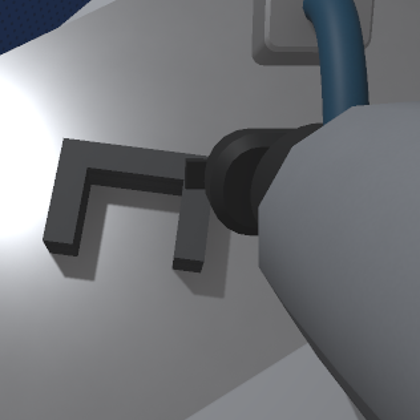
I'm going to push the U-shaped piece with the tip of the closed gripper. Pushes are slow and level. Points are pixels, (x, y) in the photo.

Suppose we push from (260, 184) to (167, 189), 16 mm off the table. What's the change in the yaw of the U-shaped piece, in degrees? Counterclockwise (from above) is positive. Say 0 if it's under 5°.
0
